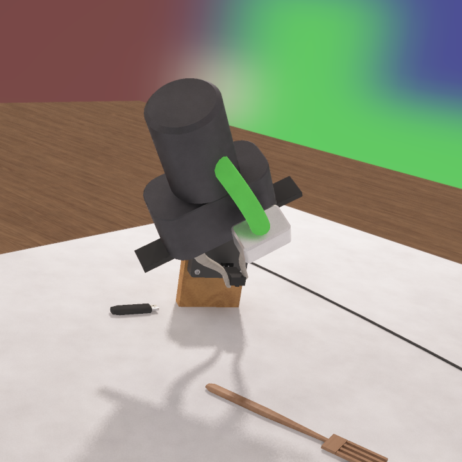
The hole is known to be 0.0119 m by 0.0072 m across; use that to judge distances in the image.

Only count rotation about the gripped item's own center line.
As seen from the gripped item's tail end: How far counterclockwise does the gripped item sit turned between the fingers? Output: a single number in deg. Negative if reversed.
-30
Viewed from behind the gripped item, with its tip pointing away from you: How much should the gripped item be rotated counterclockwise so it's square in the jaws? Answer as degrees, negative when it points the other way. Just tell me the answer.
30
